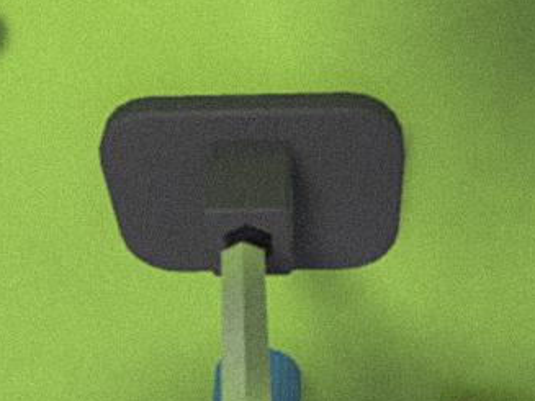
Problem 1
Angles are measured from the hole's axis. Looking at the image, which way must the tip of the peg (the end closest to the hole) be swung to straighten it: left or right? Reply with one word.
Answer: right
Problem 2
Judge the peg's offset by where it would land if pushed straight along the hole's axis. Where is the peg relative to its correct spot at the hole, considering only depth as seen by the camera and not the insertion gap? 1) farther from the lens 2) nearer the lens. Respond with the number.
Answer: 2
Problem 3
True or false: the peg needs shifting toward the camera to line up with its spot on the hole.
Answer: False
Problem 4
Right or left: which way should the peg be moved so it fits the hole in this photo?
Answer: right
